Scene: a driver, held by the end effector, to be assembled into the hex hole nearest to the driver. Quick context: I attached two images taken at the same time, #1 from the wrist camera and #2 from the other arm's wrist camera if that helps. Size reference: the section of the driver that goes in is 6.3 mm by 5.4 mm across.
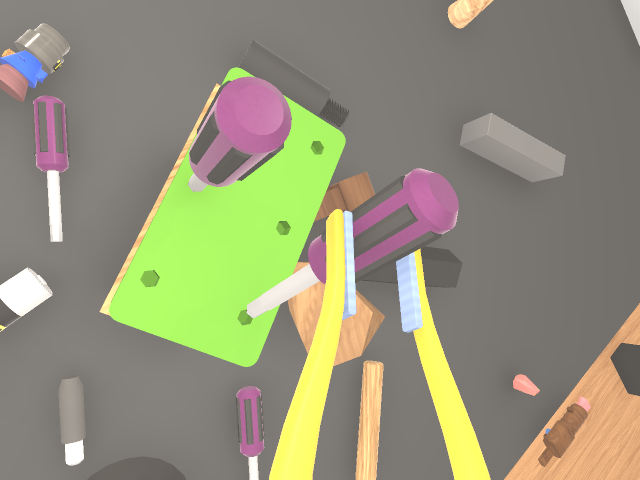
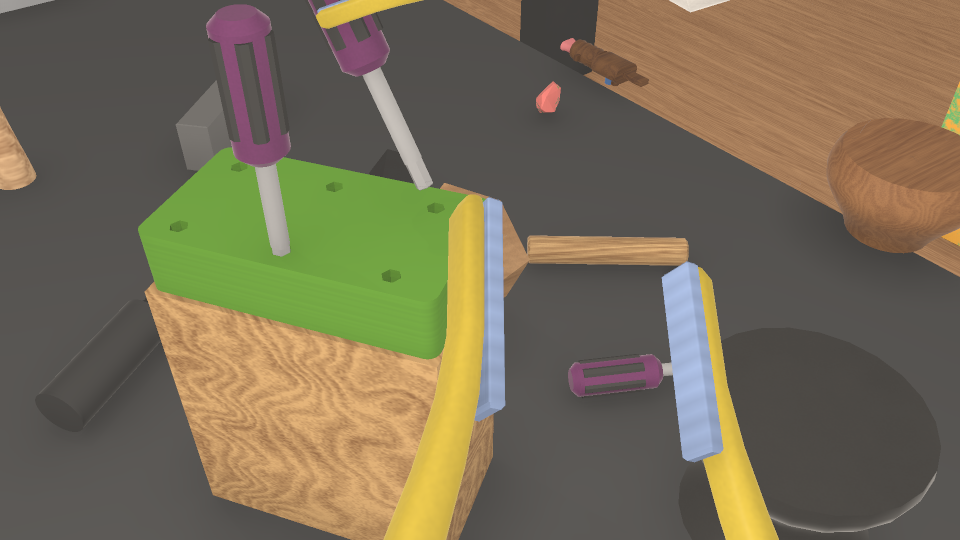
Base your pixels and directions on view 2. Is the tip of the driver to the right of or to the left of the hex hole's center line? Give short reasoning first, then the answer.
Tip at (425, 186), hex hole at (435, 208)
Gap along the axis ≈ 9.1 mm
Pushed straight in, it lands at (426, 208)
Its miss has a component of 9.4 px to the left
Scale that way ≈ 2.9 px/mm
Offset = 9.4 / 2.9 = 3.2 mm
Final answer: left

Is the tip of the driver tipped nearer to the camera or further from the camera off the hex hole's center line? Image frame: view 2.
nearer

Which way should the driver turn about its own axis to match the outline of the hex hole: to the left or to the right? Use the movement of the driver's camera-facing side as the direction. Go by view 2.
left

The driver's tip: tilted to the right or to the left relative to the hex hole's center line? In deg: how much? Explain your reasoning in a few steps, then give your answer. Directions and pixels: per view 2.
Tip at (425, 186)
50 mm back along its center line: (360, 48)
If it were straight, that would be at (418, 49)
The difference has a component of 59.9 px to the left
At about 3.26 px/mm, that's 59.9 / 3.26 = 18.4 mm
Its back end leans asin(18.4 / 50) = 22° that way, so its tip points to the right
Final answer: 22 deg right
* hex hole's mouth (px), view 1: (245, 317)
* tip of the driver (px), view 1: (252, 310)
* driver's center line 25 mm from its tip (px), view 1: (290, 287)
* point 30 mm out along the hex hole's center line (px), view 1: (270, 325)
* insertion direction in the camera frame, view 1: [-0.42, 0.07, 0.90]
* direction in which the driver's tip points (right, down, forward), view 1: [-0.61, 0.42, 0.67]
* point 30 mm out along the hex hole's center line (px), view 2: (432, 132)
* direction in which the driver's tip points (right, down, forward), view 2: [0.38, 0.83, 0.40]
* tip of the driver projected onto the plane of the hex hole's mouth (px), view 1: (246, 308)

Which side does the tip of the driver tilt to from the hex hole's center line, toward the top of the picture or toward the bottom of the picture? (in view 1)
down
